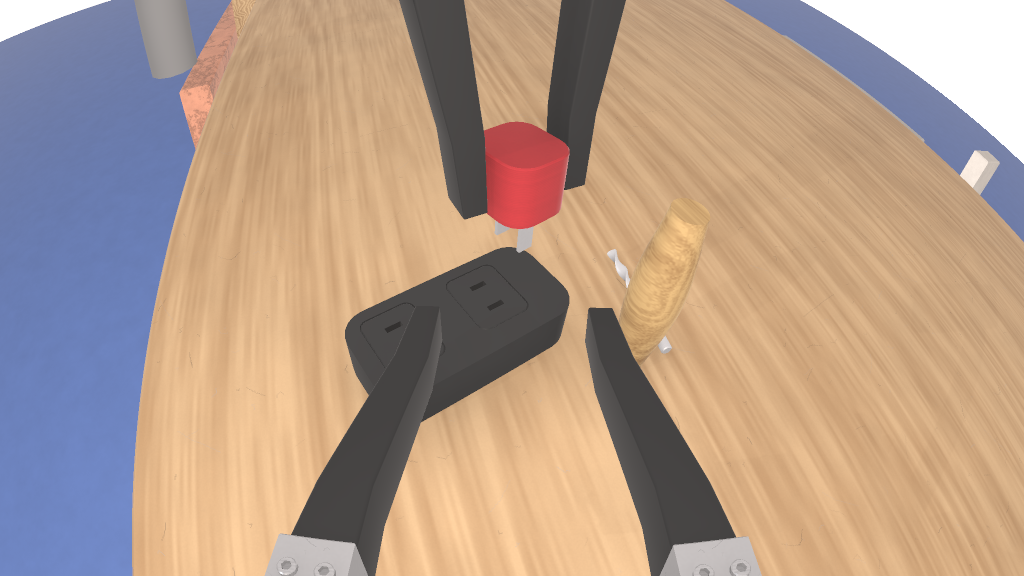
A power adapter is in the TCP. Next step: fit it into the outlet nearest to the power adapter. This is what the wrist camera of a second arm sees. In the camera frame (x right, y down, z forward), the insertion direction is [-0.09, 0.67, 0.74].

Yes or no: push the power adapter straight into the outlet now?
No. Turn the power adapter 4° clockwise, as seen from its rear end. Move the power adapter 0.82 cm left and 0.38 cm towards the camera. Then push it straight in.
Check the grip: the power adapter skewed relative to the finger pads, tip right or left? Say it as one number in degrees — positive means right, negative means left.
-3
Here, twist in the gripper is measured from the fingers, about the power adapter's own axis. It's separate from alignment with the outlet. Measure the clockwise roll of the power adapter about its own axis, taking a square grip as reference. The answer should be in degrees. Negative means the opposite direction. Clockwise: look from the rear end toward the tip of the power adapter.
-15
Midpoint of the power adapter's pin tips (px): x=512, y=240
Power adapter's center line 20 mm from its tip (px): x=516, y=198
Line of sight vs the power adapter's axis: 50°
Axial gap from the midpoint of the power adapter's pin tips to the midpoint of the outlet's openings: 2.88 cm
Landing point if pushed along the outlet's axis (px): x=506, y=290
